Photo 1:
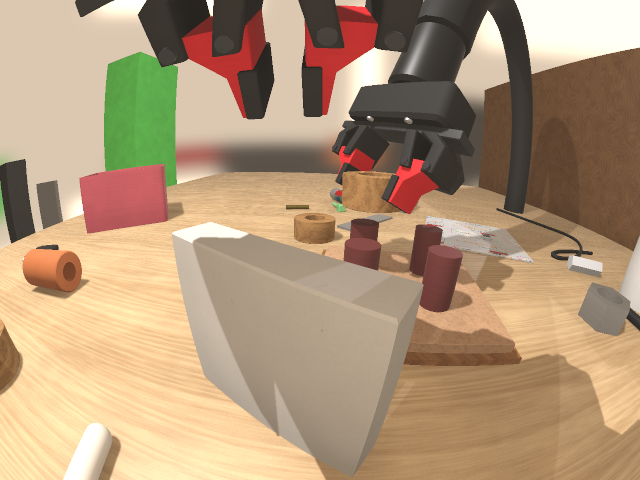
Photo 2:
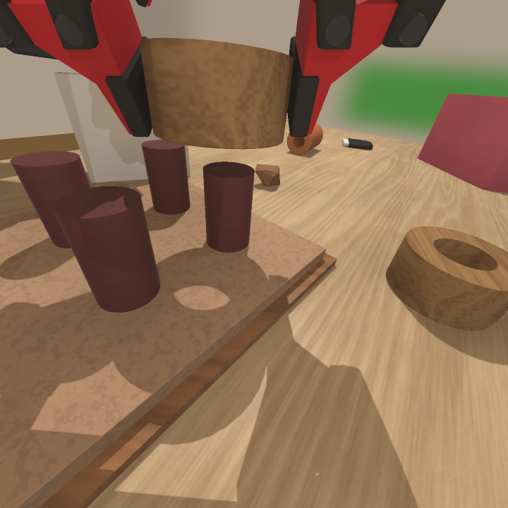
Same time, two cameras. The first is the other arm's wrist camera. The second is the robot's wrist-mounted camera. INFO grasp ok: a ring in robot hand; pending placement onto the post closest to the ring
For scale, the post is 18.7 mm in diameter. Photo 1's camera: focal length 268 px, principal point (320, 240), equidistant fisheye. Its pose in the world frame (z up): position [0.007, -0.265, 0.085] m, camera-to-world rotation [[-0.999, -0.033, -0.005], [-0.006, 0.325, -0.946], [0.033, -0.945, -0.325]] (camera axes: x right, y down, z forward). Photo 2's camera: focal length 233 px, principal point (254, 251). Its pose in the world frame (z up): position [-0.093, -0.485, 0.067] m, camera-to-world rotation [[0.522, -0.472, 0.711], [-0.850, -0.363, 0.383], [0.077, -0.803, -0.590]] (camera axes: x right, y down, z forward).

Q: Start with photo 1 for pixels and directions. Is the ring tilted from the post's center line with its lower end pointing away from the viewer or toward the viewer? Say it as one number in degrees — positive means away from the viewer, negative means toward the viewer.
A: 1

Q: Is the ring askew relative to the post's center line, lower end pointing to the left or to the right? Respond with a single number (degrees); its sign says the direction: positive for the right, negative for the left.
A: 1
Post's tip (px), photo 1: (365, 222)
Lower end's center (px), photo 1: (372, 205)
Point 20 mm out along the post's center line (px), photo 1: (367, 192)
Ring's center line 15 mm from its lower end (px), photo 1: (374, 182)
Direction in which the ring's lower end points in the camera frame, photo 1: [-0.01, 0.94, 0.34]
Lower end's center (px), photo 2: (220, 135)
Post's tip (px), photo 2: (229, 169)
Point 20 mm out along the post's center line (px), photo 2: (229, 104)
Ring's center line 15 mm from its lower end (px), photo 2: (220, 77)
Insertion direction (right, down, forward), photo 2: [-0.08, 0.80, 0.59]
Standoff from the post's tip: 11.5 mm
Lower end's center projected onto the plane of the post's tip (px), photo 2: (220, 171)
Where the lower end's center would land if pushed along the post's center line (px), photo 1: (371, 222)
